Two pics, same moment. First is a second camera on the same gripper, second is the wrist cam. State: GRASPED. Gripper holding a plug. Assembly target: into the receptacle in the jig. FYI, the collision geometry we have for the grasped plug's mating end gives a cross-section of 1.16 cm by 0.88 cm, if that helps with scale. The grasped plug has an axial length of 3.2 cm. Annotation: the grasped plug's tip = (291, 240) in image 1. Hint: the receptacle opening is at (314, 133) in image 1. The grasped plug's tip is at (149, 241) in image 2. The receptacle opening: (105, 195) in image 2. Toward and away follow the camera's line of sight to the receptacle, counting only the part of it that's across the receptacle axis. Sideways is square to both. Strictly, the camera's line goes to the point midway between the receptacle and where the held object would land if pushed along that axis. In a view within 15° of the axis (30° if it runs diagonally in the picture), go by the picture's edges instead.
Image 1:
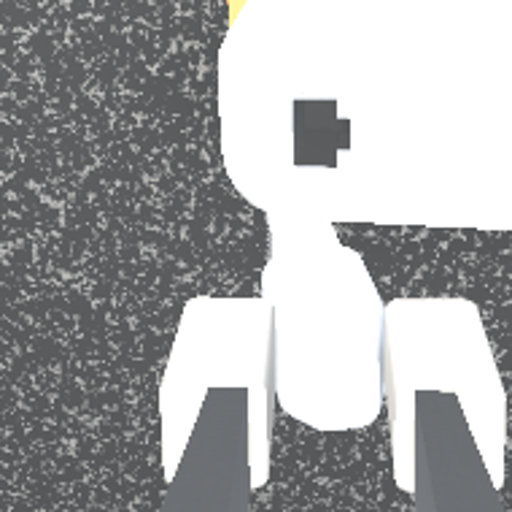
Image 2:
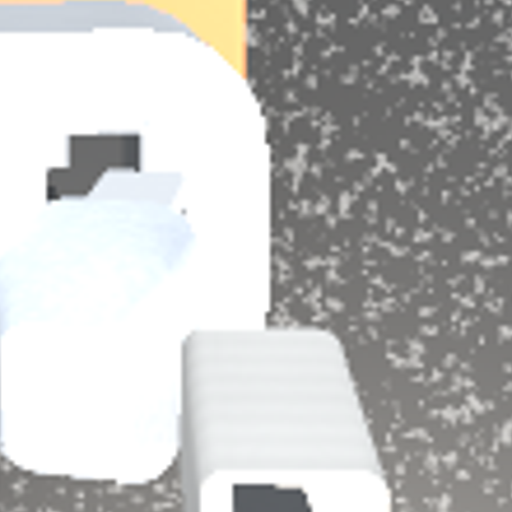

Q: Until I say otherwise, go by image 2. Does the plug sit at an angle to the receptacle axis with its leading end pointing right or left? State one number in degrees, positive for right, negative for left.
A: 17
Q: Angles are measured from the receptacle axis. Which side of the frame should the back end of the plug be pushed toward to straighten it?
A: Right
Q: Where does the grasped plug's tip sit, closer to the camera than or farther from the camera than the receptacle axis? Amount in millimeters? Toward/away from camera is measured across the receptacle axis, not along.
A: 3.2 mm closer
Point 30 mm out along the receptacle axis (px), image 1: (289, 226)
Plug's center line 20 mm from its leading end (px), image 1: (321, 325)
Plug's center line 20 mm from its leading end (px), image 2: (100, 328)
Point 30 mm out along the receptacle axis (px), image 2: (152, 293)
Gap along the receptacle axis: 27.8 mm
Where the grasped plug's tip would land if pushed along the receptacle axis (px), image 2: (106, 159)
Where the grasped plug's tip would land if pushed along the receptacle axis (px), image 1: (314, 152)
